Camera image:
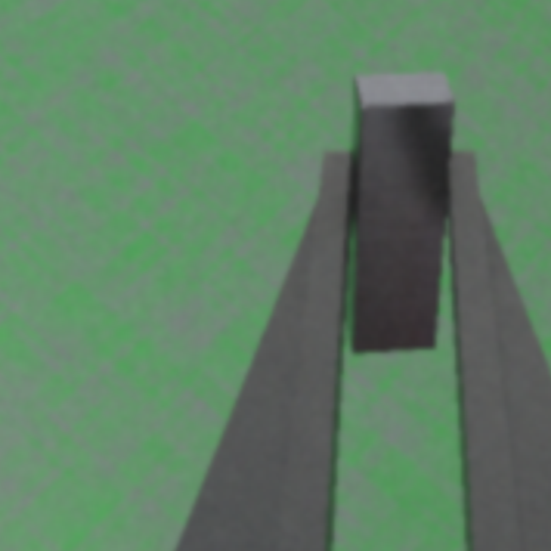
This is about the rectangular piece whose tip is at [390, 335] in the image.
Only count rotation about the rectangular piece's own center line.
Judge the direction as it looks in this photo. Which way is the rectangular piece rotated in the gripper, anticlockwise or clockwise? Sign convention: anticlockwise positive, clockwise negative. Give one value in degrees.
8.6

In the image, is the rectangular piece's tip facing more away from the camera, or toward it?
away

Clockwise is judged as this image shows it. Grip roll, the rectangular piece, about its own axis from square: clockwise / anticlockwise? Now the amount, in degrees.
anticlockwise, 8.6°

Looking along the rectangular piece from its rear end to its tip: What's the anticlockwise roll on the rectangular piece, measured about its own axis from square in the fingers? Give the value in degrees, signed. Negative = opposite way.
8.6

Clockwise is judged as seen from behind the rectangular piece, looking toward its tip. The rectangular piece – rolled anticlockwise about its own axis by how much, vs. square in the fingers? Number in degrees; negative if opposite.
8.6
